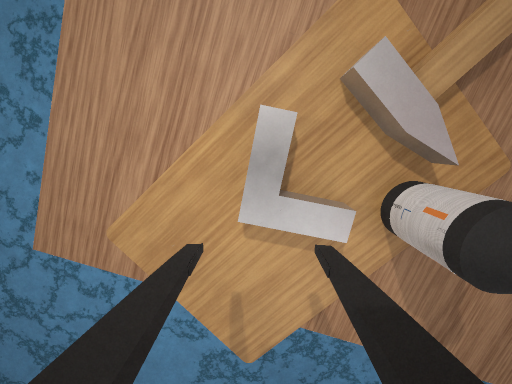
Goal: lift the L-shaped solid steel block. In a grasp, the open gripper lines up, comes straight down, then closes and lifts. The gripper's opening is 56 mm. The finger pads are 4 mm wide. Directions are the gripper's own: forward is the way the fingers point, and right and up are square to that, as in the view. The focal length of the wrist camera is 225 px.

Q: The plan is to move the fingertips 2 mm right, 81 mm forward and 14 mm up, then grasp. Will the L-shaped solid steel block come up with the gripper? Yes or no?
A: Yes
